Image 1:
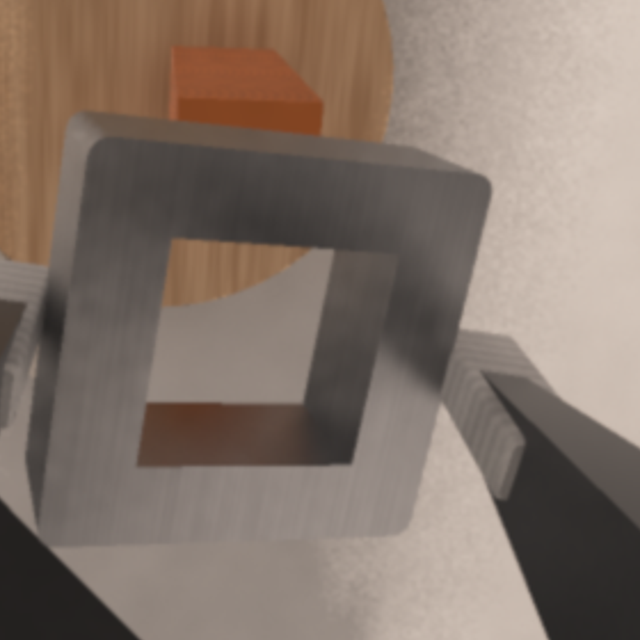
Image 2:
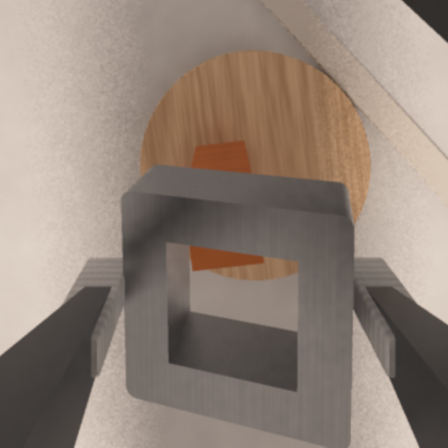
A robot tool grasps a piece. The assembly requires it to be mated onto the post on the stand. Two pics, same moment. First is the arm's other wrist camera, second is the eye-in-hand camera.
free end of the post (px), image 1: [246, 170]
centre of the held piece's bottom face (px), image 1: [226, 308]
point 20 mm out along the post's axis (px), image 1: [260, 209]
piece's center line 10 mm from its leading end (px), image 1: [253, 341]
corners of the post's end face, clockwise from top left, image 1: [177, 97], [324, 102], [311, 239], [172, 235]
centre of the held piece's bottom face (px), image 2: [243, 268]
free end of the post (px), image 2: [223, 231]
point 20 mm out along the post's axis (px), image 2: [224, 268]
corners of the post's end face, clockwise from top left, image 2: [183, 200], [255, 191], [264, 263], [192, 271]
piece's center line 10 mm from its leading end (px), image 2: [234, 298]
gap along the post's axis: 34.8 mm
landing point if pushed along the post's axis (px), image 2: [237, 204]
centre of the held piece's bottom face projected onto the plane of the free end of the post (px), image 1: [210, 218]
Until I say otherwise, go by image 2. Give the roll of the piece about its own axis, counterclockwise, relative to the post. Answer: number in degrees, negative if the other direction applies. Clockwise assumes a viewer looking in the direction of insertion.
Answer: -7
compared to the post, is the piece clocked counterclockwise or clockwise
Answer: clockwise
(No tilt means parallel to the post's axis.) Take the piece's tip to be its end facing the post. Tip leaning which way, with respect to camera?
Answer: Toward the camera.
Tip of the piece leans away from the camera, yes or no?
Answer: No
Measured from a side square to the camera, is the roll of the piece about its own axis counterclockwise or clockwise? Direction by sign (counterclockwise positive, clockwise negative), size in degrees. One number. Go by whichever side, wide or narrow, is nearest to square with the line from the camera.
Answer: 15
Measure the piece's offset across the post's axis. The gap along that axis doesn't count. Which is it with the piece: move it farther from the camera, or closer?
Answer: Move it farther from the camera, 8.8 mm.
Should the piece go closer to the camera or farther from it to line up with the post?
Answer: Farther
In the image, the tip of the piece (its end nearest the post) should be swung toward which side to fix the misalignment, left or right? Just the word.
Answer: left
